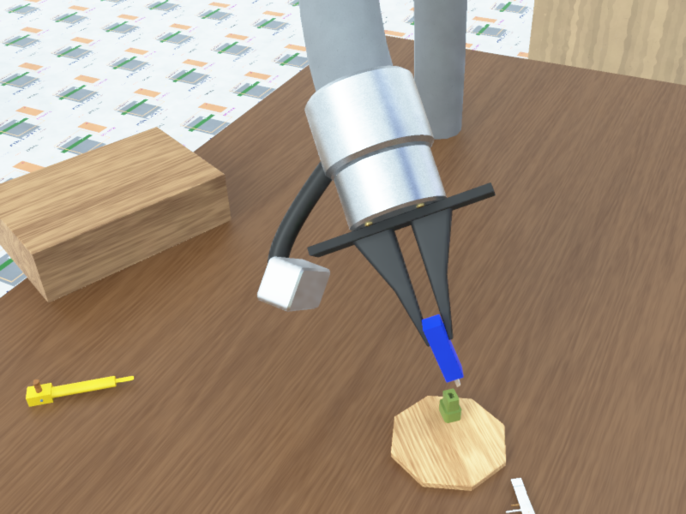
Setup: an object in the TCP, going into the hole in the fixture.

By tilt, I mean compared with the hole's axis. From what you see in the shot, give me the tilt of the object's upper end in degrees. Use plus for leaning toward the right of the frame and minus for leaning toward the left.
-21.6°
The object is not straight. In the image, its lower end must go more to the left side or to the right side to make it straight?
left
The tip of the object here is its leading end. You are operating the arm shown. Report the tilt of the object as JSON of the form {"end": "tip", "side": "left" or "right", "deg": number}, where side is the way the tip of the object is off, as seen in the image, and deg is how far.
{"end": "tip", "side": "right", "deg": 21.6}
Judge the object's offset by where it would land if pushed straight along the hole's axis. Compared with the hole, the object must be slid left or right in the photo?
Left
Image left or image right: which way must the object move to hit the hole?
Image left
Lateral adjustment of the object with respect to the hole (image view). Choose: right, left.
Left
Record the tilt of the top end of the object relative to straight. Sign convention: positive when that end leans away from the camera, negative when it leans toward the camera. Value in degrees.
2.9°
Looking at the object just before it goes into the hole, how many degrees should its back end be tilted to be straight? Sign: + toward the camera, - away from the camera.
+2.9°
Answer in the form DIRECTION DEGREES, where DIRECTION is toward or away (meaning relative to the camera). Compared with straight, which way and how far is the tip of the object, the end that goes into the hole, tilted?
toward 2.9
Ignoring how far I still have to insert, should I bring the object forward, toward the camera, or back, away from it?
I should bring it back.
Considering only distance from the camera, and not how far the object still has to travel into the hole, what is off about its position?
It is too close to the camera
